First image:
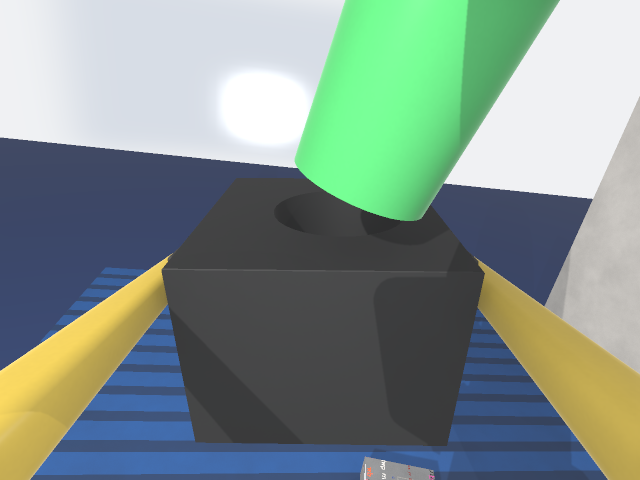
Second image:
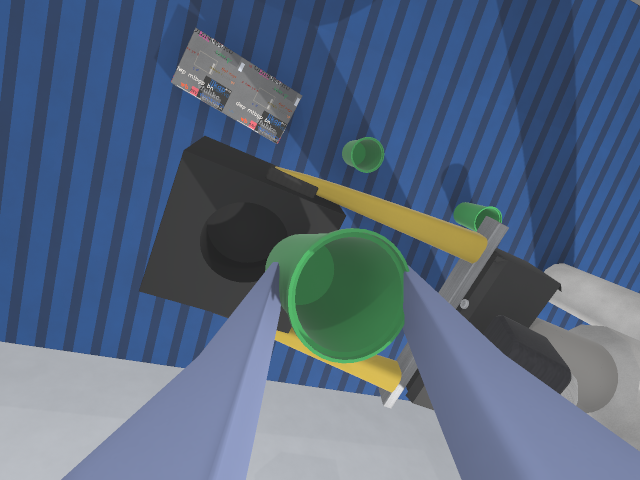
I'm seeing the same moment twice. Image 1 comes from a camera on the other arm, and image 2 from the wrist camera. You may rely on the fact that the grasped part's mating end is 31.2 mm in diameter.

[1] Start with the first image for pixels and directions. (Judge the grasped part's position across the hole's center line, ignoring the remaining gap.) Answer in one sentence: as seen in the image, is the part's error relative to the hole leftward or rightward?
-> Its error is rightward.
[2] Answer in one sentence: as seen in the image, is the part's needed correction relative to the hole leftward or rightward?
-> Its needed correction is leftward.
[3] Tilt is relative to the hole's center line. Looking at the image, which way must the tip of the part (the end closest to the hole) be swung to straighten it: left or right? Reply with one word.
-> right
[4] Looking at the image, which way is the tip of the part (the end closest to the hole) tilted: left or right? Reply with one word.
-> left
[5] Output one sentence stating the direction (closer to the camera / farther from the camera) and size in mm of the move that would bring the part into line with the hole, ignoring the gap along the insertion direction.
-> Move it 24.3 mm farther from the camera.
